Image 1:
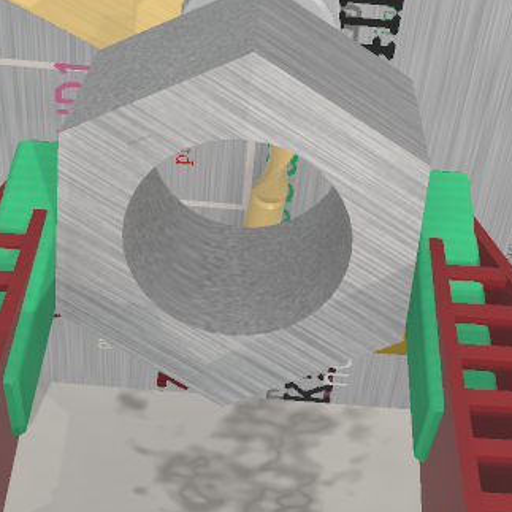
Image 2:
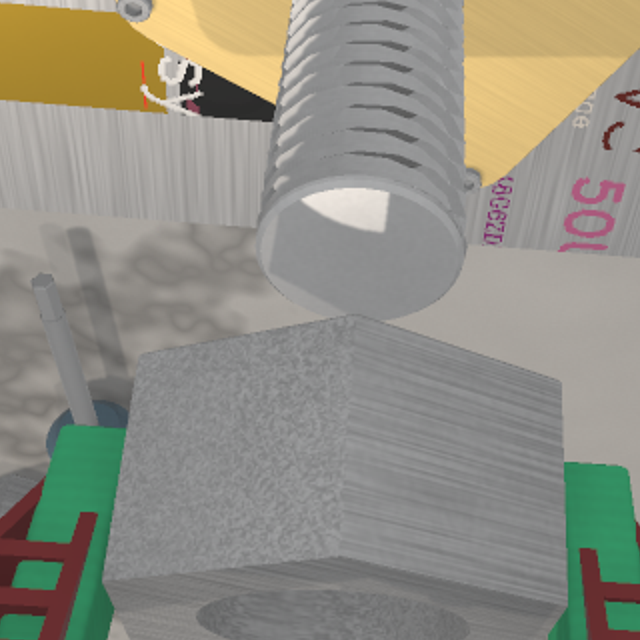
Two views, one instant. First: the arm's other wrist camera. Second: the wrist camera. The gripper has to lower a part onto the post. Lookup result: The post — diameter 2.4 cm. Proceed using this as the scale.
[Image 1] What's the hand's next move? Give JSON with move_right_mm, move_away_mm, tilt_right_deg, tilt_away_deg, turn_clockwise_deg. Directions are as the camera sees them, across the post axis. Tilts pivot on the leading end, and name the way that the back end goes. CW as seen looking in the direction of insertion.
{"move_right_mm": 0.0, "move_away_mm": -0.1, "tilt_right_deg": 1, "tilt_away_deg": 14, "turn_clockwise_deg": 0}
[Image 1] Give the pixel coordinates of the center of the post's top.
(257, 42)
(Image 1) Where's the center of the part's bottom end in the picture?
(248, 143)
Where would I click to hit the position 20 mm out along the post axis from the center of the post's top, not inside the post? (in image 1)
(248, 140)
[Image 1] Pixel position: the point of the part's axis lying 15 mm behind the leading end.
(240, 212)
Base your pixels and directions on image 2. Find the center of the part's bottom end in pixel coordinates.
(347, 412)
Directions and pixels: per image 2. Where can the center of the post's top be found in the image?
(359, 258)
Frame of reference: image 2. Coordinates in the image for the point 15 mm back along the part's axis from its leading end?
(337, 565)
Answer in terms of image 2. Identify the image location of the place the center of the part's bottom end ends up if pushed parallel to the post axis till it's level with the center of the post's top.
(359, 258)
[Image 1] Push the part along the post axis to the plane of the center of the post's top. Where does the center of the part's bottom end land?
(257, 43)
